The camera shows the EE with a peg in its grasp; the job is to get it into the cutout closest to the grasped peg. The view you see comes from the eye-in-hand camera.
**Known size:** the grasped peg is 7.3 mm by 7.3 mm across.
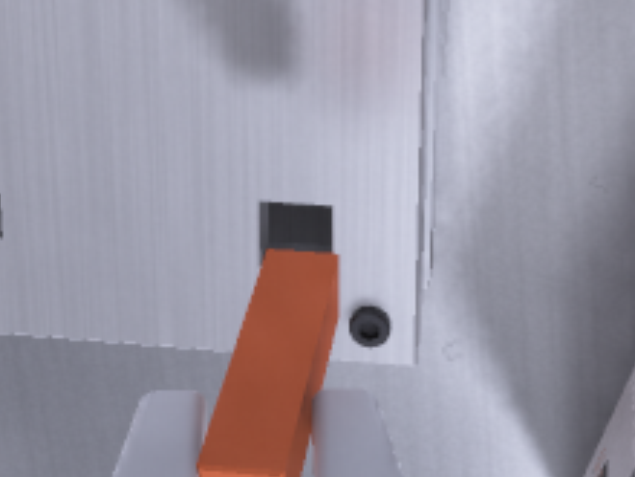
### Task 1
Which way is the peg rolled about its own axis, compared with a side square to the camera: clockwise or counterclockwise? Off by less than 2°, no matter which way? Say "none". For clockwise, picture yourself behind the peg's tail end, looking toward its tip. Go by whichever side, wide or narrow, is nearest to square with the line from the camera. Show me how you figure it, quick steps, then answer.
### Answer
Across its tip, its midline runs from (267, 278) to (339, 284)
Square to the camera, that would run from (268, 271) to (338, 291)
So it's rolled about 14° counterclockwise
Answer: counterclockwise
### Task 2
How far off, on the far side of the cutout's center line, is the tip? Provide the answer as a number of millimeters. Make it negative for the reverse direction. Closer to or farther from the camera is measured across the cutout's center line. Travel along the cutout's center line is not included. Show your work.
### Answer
Tip at (303, 281), cutout at (295, 236)
Gap along the axis ≈ 23.8 mm
Pushed straight in, it lands at (333, 173)
Its miss has a component of 71.4 px to the near side
Scale that way ≈ 7.78 px/mm
Offset = 71.4 / 7.78 = 9.2 mm
Answer: -9.2
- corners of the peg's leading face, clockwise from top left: (267, 247), (339, 252), (339, 315), (268, 310)
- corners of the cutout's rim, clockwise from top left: (259, 202), (331, 207), (331, 271), (260, 266)
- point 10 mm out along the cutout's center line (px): (282, 281)
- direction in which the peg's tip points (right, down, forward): [0.15, -0.36, 0.92]
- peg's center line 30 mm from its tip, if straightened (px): (253, 461)
